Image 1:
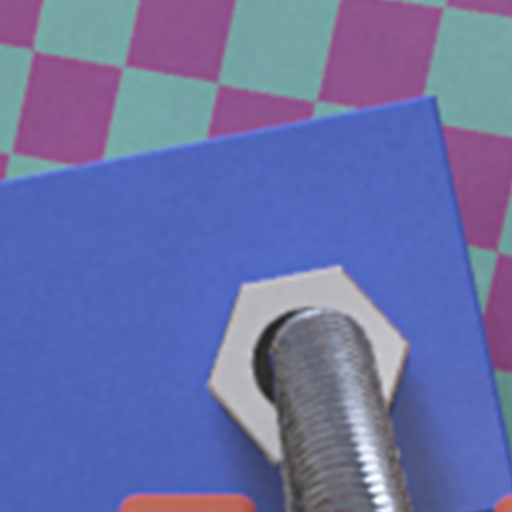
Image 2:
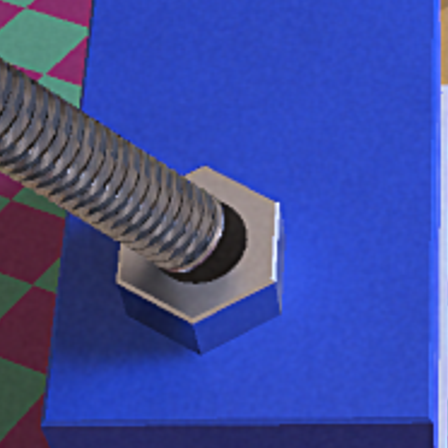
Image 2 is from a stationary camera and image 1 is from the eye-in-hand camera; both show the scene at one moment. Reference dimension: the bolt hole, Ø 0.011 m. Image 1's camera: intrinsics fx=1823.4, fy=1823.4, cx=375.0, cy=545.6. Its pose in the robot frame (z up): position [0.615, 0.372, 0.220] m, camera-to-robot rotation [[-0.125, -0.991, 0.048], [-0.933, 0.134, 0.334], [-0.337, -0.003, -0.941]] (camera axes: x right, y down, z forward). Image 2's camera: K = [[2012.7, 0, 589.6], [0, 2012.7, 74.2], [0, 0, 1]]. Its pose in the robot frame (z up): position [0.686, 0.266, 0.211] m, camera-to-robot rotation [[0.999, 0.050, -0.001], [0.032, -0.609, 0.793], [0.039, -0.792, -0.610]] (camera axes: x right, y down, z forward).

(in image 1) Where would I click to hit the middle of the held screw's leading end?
(321,354)

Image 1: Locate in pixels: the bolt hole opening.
(307,363)

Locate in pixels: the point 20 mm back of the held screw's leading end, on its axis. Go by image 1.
(337,443)

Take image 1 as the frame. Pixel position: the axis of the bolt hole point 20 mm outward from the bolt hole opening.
(299,322)

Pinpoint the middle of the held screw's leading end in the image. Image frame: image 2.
(191,234)

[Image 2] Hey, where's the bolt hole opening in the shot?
(198,240)

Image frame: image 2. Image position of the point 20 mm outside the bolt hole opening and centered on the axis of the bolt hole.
(177,152)

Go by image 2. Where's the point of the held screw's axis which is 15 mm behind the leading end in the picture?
(100,177)

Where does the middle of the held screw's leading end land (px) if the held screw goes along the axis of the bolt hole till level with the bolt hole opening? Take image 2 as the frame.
(196,252)

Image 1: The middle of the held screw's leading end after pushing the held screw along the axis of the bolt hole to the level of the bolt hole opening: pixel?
(323,362)

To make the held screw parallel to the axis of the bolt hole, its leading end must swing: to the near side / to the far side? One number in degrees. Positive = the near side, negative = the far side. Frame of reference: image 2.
-11

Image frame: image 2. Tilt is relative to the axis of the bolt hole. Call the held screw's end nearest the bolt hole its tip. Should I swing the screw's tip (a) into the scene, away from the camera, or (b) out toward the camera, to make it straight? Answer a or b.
a

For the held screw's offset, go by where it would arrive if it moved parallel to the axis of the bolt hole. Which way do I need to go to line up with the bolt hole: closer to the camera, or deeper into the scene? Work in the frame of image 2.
Deeper into the scene.

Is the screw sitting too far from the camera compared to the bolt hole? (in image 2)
No

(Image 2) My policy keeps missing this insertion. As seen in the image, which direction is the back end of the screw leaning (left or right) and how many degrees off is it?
Left, 32 degrees
